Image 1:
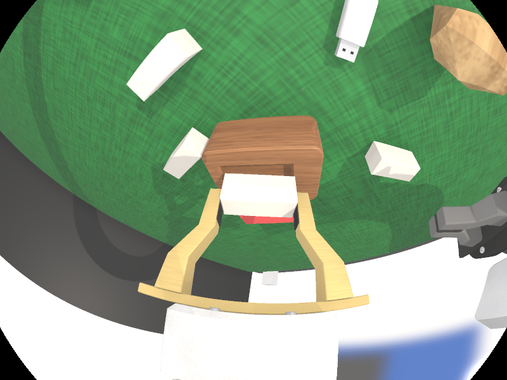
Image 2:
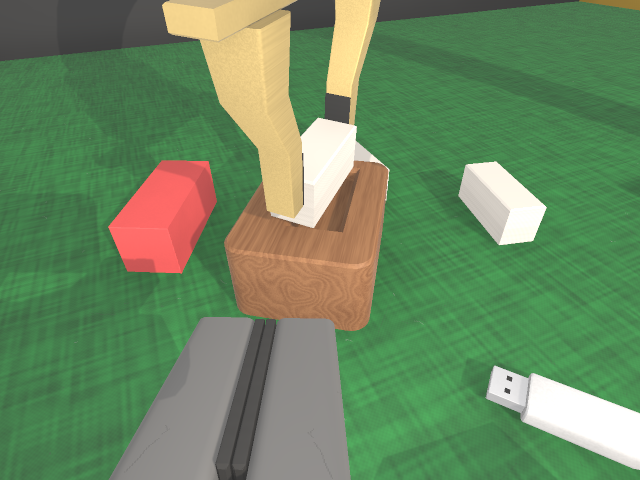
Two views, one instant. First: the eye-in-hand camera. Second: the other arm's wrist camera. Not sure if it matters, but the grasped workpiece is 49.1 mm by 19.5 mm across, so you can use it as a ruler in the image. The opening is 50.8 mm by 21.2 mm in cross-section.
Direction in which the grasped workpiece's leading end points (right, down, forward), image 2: [-0.02, 0.73, 0.69]
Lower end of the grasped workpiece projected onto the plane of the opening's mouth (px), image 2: [315, 195]
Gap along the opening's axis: 2.4 mm
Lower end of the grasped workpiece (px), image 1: [259, 182]
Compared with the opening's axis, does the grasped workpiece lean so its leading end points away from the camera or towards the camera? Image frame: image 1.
Away
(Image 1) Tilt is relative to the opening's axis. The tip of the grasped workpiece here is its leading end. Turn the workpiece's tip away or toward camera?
toward
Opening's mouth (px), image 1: [256, 176]
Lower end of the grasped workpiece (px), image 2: [315, 190]
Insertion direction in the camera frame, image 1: [0.13, -0.82, 0.56]
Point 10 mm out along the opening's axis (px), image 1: [254, 187]
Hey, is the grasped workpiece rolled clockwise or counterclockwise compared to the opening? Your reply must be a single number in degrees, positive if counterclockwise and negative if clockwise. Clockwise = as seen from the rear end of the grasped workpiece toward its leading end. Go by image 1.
-11
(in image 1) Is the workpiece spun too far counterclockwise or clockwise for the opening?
Clockwise
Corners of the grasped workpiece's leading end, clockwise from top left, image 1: [226, 173], [293, 176], [289, 191], [229, 189]
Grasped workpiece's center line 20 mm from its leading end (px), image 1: [258, 205]
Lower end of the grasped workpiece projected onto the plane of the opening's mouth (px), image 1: [259, 180]
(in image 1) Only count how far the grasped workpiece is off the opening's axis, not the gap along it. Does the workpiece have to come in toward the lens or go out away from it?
in
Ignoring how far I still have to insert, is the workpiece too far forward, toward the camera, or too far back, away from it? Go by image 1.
It's too far back.
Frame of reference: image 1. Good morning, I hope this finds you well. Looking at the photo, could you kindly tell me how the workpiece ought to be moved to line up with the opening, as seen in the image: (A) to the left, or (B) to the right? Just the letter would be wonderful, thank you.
A
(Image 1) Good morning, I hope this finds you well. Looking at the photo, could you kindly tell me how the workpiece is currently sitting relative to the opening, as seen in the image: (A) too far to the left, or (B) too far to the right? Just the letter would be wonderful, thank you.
B
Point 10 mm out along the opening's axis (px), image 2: [325, 174]
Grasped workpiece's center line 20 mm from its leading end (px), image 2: [315, 152]
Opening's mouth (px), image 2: [325, 193]
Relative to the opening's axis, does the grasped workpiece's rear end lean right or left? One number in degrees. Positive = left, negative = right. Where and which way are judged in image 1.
-4
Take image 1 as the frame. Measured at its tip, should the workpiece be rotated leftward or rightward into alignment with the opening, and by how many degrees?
Rightward, 4°
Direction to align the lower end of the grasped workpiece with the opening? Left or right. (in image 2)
Right
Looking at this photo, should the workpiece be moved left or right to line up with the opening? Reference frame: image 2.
It should be moved right.
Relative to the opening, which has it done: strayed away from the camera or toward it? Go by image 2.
toward
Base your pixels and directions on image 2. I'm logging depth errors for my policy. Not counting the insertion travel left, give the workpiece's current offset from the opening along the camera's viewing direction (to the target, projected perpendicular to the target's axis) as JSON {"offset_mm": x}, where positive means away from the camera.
{"offset_mm": -1.2}
